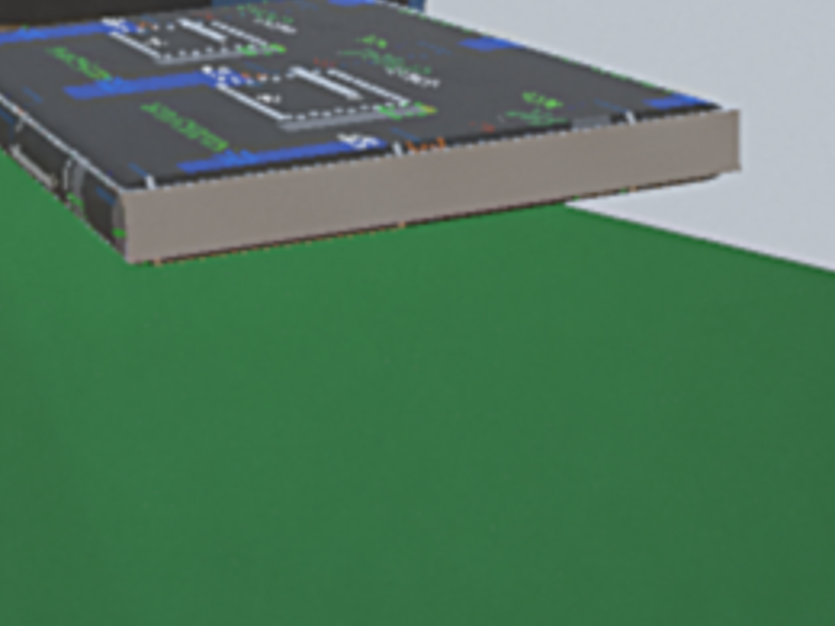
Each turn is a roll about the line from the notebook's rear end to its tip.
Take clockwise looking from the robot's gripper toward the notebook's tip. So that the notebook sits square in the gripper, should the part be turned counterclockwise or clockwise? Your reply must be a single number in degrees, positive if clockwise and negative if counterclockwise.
-6.0
